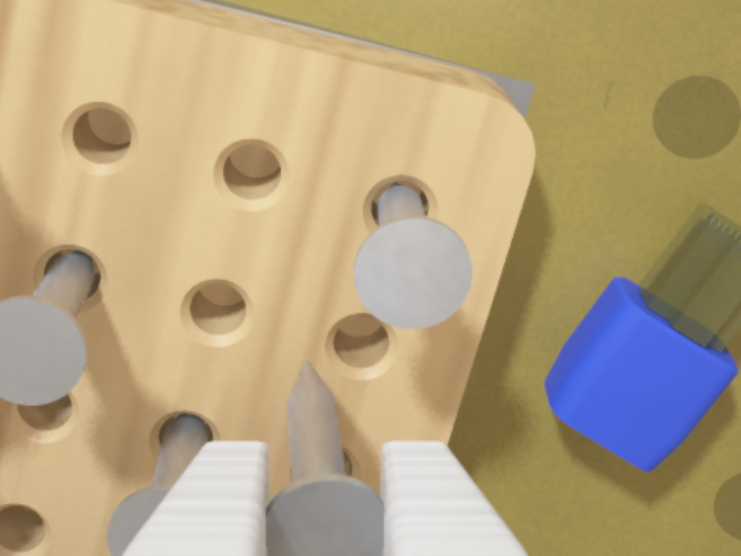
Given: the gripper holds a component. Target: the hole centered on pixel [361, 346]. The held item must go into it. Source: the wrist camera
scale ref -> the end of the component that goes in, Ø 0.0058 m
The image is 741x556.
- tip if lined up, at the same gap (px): [363, 365]
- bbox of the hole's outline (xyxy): [333, 321, 389, 372]
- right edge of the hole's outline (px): [389, 346]

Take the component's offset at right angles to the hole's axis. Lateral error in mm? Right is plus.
-7 mm

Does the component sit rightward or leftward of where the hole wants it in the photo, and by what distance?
Leftward, 7 mm
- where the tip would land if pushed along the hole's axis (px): [307, 344]
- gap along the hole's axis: 5 mm

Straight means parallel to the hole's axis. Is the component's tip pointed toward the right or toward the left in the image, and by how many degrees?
Toward the left, 5°

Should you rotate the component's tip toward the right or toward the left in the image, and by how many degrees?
Toward the right, 5°
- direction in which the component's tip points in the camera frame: [-0.08, -0.32, 0.94]

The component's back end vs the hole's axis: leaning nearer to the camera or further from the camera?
further

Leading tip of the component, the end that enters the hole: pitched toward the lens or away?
Toward the lens
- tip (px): [306, 362]
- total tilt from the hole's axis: 7°
